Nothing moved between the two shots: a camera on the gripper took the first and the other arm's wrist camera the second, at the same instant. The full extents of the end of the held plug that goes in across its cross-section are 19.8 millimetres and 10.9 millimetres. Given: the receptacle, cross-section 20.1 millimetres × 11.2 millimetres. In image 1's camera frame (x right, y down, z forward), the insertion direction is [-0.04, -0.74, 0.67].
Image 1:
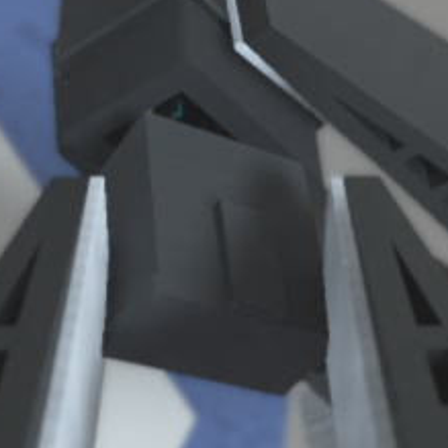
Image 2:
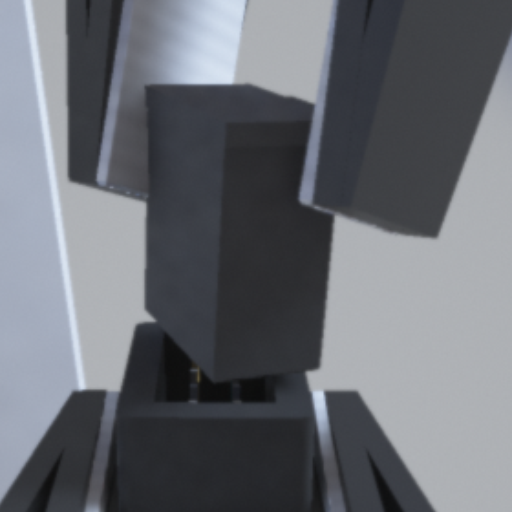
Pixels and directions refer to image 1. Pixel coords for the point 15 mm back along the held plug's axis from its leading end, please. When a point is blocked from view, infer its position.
(214, 277)
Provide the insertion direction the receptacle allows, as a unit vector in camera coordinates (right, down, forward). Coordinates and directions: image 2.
[0.00, 0.93, 0.37]
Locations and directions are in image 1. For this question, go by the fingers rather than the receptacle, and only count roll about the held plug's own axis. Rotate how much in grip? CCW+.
+31°
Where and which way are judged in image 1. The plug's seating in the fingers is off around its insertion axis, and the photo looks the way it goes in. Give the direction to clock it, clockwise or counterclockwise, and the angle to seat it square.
counterclockwise, 31°
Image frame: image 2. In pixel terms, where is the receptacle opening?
(215, 363)
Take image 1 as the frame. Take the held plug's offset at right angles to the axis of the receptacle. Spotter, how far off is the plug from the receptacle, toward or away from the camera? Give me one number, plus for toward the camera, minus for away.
+1.7 mm
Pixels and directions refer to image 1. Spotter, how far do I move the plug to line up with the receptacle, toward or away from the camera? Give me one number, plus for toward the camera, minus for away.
-1.7 mm
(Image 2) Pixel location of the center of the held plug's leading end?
(226, 339)
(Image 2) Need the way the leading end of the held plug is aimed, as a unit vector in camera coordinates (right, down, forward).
[-0.04, 0.91, 0.41]
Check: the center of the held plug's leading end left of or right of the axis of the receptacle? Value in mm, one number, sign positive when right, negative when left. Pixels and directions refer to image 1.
0.2
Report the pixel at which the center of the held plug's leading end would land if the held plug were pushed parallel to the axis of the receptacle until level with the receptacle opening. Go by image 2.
(226, 359)
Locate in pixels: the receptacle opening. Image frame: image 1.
(198, 162)
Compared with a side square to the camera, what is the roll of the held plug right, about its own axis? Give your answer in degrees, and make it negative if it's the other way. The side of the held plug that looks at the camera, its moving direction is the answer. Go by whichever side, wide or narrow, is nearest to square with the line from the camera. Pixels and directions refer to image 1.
35
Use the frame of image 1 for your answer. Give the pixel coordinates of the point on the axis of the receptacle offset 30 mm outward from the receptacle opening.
(210, 399)
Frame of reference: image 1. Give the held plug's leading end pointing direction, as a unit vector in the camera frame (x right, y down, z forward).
[-0.10, -0.74, 0.66]
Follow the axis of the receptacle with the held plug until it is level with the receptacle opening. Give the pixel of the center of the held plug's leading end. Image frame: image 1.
(199, 152)
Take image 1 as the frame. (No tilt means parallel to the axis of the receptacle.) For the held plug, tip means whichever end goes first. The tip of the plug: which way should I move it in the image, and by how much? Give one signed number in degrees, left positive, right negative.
-3°
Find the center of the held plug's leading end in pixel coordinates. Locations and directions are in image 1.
(200, 166)
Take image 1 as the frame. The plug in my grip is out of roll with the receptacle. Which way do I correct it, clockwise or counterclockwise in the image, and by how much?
Clockwise, by 22°.
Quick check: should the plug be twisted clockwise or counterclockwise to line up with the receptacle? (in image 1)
clockwise
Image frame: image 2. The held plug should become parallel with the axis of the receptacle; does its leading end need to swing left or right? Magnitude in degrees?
3 deg right
